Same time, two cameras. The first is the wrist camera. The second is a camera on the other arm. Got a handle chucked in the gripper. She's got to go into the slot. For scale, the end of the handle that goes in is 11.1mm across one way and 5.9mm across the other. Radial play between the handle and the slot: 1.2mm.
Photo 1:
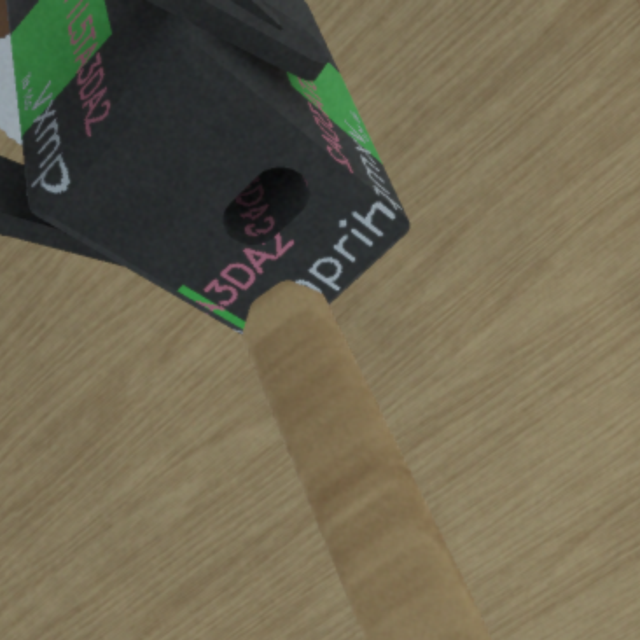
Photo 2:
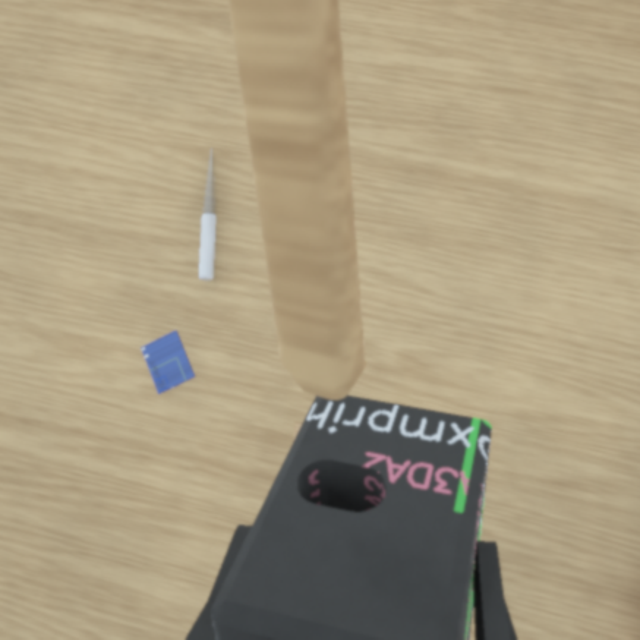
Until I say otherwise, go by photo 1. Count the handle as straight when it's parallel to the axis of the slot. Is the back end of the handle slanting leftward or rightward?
It slants rightward.
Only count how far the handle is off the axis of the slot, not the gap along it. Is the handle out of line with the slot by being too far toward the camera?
Yes
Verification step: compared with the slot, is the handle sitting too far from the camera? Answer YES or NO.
NO
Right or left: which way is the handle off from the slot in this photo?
It's off to the left.
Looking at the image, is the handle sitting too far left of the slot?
Yes
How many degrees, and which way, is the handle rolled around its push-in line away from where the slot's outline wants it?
12° clockwise.
